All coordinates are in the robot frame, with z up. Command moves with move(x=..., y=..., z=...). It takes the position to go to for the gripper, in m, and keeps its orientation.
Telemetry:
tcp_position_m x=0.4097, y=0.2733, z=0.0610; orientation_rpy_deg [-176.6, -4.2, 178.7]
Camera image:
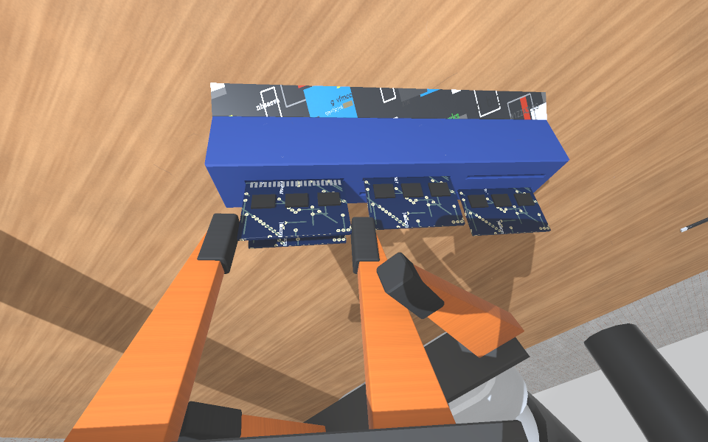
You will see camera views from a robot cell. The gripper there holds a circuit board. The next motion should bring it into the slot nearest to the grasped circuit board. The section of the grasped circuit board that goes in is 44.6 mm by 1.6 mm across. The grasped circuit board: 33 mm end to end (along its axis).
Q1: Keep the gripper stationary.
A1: move(x=0.4097, y=0.2733, z=0.0610)
